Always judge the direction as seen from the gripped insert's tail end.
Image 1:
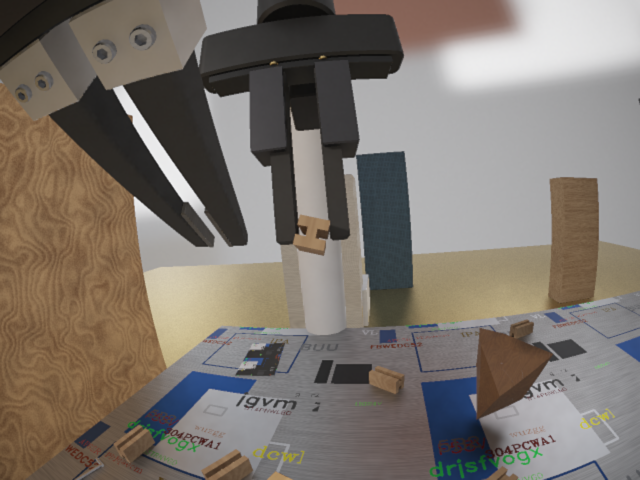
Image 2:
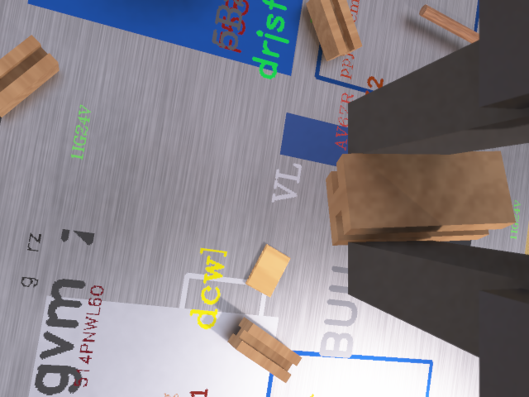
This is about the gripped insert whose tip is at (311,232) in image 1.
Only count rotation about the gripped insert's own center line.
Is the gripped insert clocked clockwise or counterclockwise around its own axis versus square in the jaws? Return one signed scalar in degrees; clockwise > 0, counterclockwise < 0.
-17
